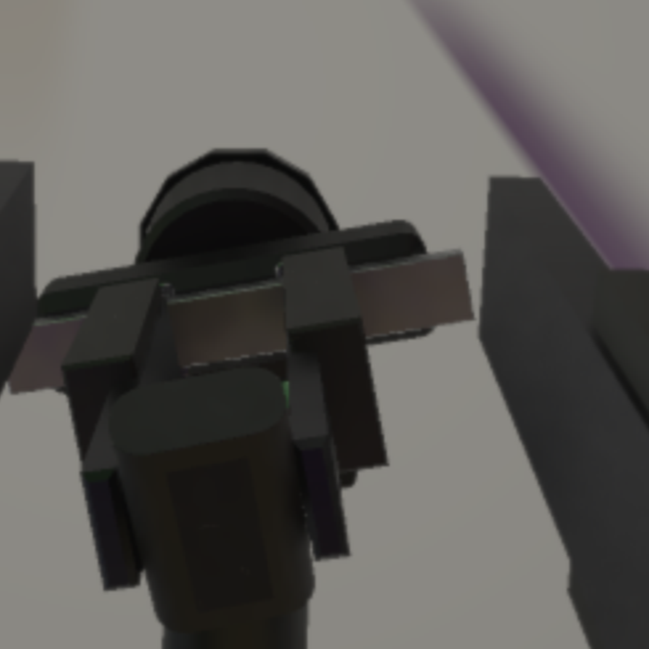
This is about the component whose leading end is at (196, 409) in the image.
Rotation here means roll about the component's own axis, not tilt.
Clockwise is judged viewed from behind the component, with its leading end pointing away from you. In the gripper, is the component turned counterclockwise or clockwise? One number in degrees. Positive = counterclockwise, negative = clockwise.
-6

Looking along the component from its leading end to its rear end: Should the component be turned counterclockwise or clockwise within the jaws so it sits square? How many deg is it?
Clockwise, 6°

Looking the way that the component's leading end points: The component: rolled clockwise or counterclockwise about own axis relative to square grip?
Clockwise
